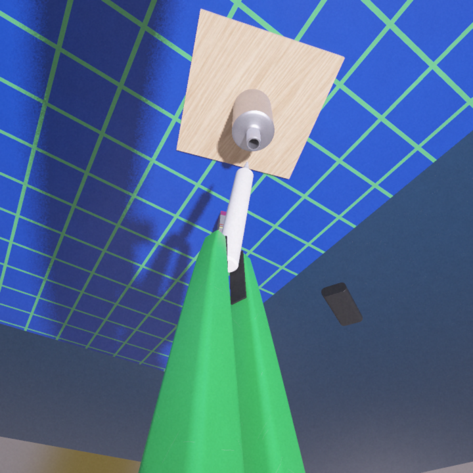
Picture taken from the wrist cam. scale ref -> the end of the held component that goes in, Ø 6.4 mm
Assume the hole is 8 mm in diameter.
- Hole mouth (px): (253, 143)
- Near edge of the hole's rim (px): (253, 138)
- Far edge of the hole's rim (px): (253, 148)
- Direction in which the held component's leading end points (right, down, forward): [0.13, -0.68, 0.72]
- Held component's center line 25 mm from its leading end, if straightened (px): (247, 183)
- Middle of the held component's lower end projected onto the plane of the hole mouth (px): (247, 144)
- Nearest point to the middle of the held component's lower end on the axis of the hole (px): (254, 161)
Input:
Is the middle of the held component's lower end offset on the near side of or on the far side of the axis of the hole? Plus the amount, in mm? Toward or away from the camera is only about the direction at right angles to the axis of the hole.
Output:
Far side, 0.4 mm
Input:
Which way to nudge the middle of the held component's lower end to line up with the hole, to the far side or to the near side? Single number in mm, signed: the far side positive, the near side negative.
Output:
-0.4
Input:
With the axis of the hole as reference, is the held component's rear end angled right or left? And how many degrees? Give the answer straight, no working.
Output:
Left, 6°
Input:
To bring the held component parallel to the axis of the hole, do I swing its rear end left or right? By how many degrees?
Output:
Right, 6°
